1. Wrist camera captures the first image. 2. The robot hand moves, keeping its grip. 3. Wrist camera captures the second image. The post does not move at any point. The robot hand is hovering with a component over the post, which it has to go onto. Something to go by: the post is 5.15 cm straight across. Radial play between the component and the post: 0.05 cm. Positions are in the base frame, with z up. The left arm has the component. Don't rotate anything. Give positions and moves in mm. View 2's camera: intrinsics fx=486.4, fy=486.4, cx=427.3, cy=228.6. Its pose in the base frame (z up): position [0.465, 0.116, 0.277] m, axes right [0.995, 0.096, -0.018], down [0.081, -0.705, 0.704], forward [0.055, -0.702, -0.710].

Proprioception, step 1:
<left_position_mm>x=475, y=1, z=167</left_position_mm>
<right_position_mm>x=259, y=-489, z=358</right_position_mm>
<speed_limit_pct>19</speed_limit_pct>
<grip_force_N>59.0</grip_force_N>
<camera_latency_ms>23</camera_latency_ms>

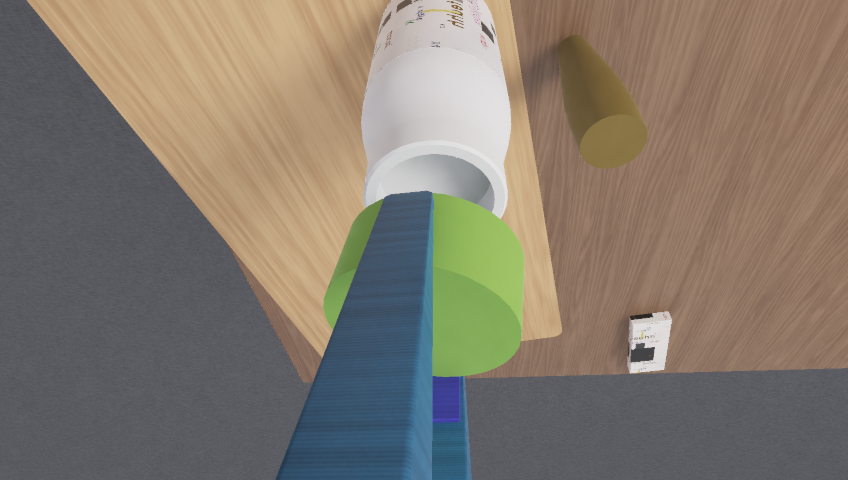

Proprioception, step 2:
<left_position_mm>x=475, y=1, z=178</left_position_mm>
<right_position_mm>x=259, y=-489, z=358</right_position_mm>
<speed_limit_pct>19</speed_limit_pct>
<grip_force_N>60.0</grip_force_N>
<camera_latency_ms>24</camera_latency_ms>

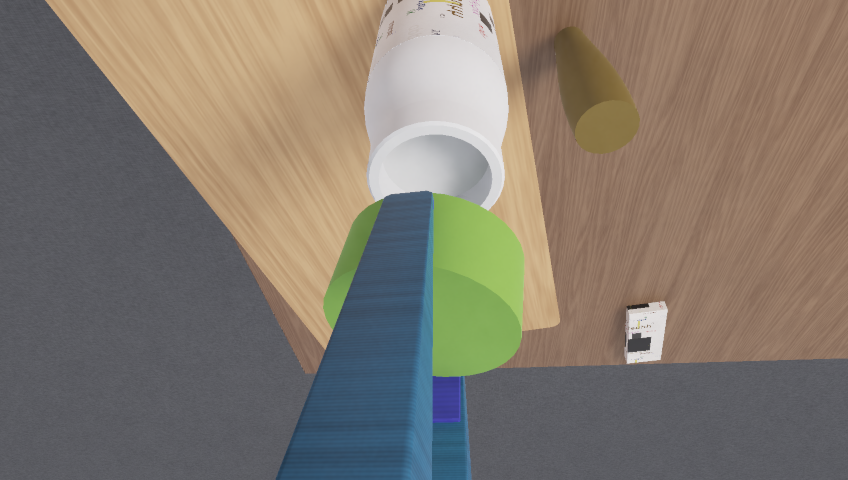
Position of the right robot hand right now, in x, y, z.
x=259, y=-489, z=358

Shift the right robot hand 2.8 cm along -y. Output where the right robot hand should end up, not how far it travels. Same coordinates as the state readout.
x=259, y=-517, z=358

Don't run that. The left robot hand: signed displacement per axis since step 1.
x=0, y=0, z=11

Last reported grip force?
60.0 N

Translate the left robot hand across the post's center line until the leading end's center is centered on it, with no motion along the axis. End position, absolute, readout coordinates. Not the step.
x=475, y=1, z=178
